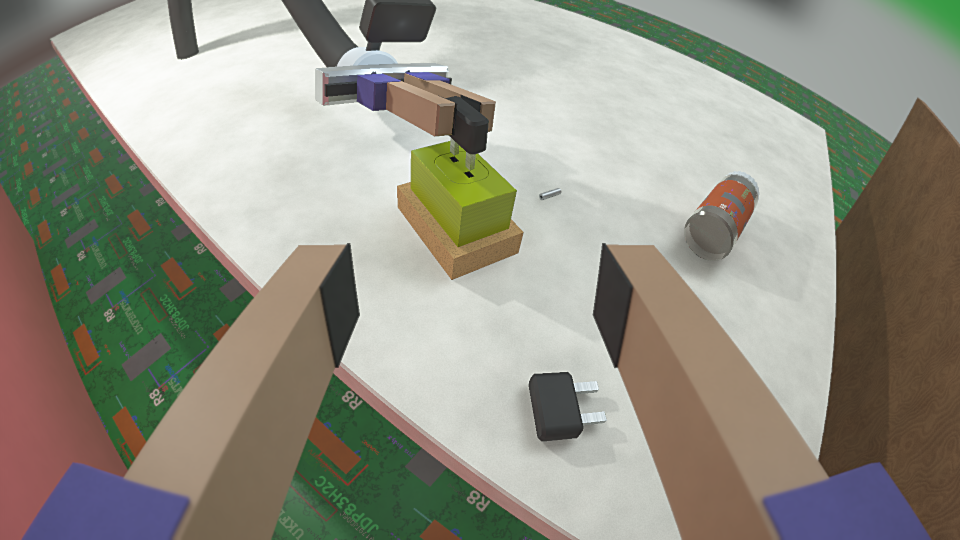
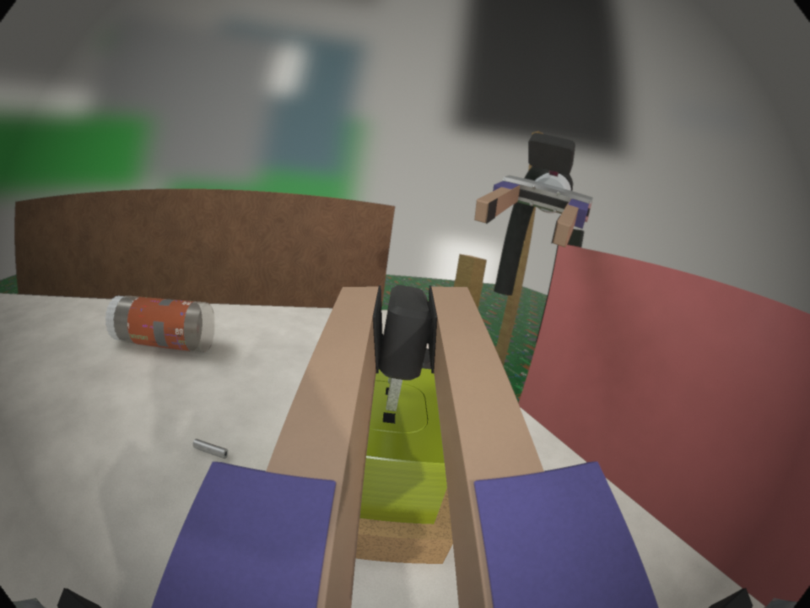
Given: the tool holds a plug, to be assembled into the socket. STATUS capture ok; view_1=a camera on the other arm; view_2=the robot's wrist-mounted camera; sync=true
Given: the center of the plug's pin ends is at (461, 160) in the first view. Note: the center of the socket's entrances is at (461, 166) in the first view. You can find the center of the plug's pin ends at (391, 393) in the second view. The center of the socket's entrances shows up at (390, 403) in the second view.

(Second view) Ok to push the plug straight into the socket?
Not yet. Tilt the plug's tail end 2.5° to the left, pivoting on its tip. Then guide it straight in.
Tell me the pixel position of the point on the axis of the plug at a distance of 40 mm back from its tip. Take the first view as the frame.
(464, 113)
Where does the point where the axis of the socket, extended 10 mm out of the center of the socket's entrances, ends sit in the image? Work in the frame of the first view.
(462, 155)
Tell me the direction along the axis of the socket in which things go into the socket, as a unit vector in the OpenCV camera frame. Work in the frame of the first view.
[-0.11, 0.67, 0.73]
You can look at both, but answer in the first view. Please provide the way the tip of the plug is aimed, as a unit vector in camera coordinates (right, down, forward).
[-0.07, 0.66, 0.75]
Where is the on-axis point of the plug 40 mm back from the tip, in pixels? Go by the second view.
(408, 306)
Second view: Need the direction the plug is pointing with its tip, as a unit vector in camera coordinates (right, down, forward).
[-0.18, 0.95, 0.24]
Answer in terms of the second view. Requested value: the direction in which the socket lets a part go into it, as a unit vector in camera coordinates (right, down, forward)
[-0.14, 0.96, 0.24]
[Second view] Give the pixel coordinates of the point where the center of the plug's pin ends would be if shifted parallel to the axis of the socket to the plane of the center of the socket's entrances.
(390, 404)
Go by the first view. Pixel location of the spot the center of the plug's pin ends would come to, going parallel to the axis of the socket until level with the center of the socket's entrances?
(461, 166)
